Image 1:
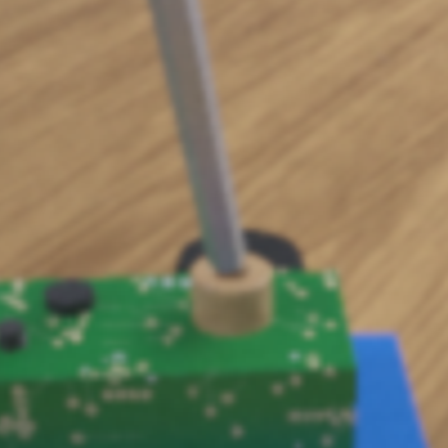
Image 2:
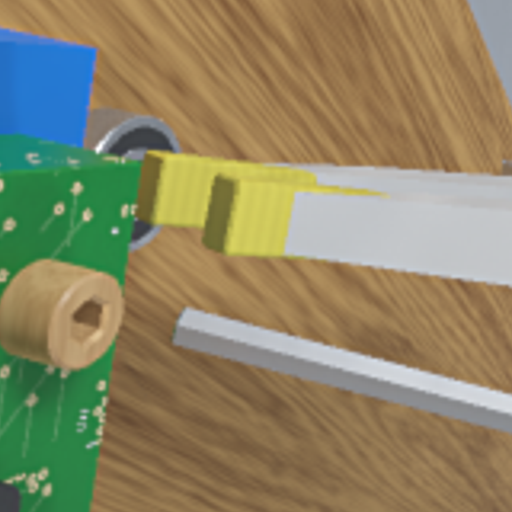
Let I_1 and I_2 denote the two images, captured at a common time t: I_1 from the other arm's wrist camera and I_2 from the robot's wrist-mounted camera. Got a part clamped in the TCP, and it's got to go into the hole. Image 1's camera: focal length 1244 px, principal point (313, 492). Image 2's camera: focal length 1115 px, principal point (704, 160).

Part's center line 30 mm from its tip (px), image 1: (185, 59)
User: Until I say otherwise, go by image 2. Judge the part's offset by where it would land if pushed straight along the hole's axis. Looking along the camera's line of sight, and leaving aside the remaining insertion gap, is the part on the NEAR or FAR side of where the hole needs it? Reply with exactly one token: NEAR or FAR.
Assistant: FAR
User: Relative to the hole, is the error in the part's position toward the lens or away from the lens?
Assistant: Away from the lens
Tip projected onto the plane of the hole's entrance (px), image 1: (228, 299)
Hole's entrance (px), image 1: (230, 269)
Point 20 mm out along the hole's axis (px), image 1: (226, 117)
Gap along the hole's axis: 5.2 mm
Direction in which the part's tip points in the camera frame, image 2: [-0.94, -0.30, -0.17]
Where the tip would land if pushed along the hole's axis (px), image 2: (138, 315)
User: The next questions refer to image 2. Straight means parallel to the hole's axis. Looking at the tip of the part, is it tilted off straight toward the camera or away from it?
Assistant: Toward
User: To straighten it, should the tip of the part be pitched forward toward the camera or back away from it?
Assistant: The tip should be pitched back away from the camera.
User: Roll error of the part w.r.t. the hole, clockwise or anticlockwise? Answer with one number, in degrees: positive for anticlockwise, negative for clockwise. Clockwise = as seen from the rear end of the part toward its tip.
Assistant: +9
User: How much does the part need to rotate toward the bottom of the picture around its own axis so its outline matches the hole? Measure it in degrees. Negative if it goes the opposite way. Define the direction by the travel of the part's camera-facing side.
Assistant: -9
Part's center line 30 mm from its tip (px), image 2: (445, 396)
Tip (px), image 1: (227, 261)
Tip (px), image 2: (178, 325)
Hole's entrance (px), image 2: (90, 322)
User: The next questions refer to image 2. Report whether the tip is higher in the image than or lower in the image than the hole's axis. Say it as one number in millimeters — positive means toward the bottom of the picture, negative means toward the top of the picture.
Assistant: -2.0
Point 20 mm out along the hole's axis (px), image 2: (259, 367)
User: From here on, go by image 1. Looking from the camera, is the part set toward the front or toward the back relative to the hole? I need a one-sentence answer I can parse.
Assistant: It is set toward the front.
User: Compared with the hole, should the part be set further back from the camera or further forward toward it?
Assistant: Further back
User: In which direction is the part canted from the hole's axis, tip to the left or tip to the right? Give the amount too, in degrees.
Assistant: Right, 7 degrees
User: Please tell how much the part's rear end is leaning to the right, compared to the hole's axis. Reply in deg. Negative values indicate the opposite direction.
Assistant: -7
